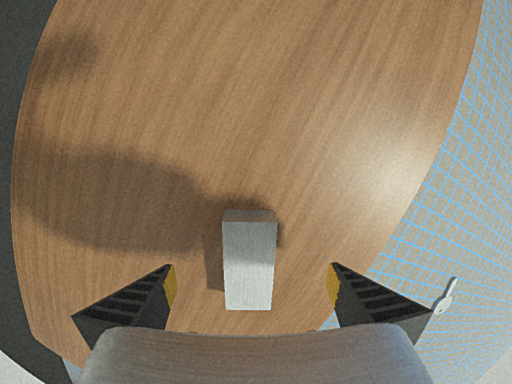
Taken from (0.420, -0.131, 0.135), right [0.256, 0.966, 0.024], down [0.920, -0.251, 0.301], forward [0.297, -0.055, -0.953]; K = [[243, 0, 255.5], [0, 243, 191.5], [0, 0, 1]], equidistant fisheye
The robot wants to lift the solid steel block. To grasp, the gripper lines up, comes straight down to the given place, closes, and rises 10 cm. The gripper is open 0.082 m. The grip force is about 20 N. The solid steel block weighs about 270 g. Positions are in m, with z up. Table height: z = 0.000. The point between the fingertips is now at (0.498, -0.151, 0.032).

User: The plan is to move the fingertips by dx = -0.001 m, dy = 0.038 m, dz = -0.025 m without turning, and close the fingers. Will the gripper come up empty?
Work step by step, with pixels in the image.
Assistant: Open fingertips: (243, 238) and (370, 232)
Their height above the table: 0.007 m
Way in: a finger hits the solid steel block at (242, 259).
Answer: Yes.
